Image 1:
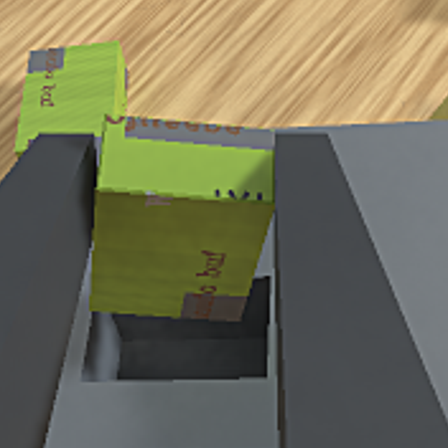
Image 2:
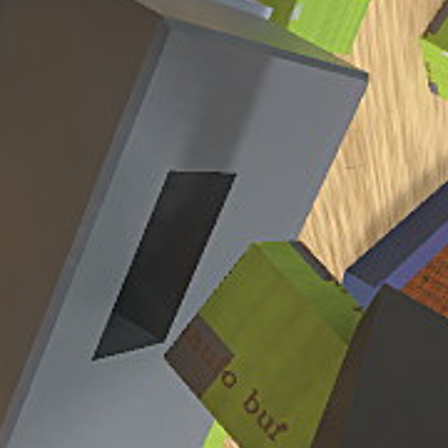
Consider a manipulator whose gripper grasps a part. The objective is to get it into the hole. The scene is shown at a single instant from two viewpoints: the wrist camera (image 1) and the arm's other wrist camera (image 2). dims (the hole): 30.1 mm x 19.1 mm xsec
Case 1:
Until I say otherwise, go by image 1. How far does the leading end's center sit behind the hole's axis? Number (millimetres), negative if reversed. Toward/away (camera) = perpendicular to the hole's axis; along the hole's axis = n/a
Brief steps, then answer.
Image 1: leading end at (166, 282), hole at (178, 327)
Image 2: leading end at (230, 296), hole at (166, 264)
Let g be the gap along the axis, d the offset away from image 1's camera, and s the offset to the right in image 1
s ≈ 0.6 mm
In image 1 it looks 7.4 mm out along the axis: 0.55 g + 0.84 d = 7.4
In image 2 it looks 10.2 mm out along the axis: 0.9 g + 0.33 d + 0.29 s = 10.2
Solving: g = 10.4 mm, d = 2.0 mm
Answer: 2.0
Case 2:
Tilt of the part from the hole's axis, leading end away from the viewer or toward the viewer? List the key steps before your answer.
Leading end at (166, 282)
30 mm back along its center line: (185, 177)
If it were straight, that would be at (127, 161)
The difference has a component of 28.0 px toward the viewer
At about 5.44 px/mm, that's 28.0 / 5.44 = 5.1 mm
Its back end leans asin(5.1 / 30) = 10° that way, so its leading end points away from the viewer
Answer: Away
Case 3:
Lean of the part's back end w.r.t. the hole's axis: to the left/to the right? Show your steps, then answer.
Leading end at (166, 282)
30 mm back along its center line: (185, 177)
If it were straight, that would be at (127, 161)
The difference has a component of 49.3 px to the right
At about 7.33 px/mm, that's 49.3 / 7.33 = 6.7 mm
Its back end leans asin(6.7 / 30) = 13° that way, so its leading end points to the left
Answer: Right
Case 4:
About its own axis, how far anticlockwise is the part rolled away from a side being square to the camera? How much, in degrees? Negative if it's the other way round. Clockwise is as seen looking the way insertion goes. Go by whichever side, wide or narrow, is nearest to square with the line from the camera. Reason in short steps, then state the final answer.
Across its leading end, its midline runs from (92, 276) to (239, 287)
Square to the camera, that would run from (93, 269) to (239, 293)
So it's rolled about 6° anticlockwise
Answer: 6
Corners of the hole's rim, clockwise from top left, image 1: (97, 281), (271, 276), (266, 378), (79, 382)
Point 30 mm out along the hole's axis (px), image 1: (142, 218)
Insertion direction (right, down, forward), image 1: [0.12, 0.68, 0.72]
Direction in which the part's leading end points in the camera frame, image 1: [-0.15, 0.61, 0.78]
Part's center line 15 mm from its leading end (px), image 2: (296, 370)
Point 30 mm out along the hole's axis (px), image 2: (334, 366)
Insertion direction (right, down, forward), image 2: [-0.84, -0.50, 0.20]
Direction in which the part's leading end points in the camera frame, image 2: [-0.66, -0.72, 0.20]
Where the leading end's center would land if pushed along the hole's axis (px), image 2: (174, 262)
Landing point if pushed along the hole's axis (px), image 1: (178, 317)
